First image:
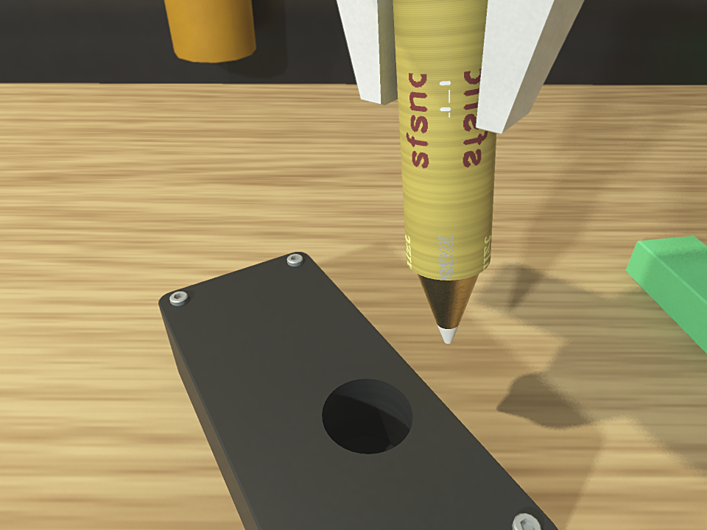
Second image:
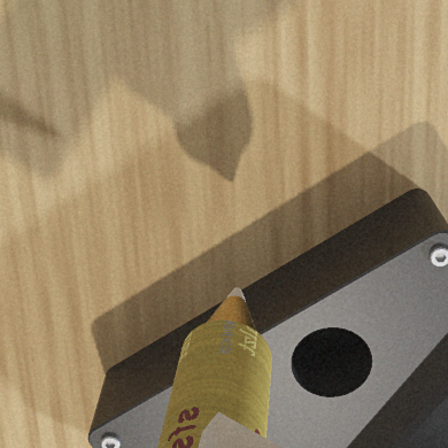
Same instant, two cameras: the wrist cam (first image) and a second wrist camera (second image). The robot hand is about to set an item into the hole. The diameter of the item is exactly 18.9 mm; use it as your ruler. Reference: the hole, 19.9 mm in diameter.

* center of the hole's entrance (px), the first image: (367, 413)
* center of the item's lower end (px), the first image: (448, 341)
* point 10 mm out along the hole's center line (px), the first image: (368, 383)
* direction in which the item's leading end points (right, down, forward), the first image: [0.10, 0.85, 0.51]
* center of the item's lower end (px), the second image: (237, 290)
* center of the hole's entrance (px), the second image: (331, 362)
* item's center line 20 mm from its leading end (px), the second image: (228, 343)
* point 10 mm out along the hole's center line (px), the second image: (336, 387)
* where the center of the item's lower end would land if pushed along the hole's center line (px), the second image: (237, 290)
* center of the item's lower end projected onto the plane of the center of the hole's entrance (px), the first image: (447, 342)

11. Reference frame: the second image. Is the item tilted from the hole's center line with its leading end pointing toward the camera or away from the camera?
toward

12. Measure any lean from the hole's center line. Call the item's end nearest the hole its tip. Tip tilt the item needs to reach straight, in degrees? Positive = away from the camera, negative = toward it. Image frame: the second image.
+5°

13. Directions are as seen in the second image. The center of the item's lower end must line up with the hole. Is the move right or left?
right

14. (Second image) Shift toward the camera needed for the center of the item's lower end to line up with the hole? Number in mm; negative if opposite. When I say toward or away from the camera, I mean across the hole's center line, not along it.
-22.2

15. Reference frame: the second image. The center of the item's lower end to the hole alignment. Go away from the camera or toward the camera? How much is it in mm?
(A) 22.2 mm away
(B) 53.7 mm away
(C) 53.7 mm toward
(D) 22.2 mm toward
A
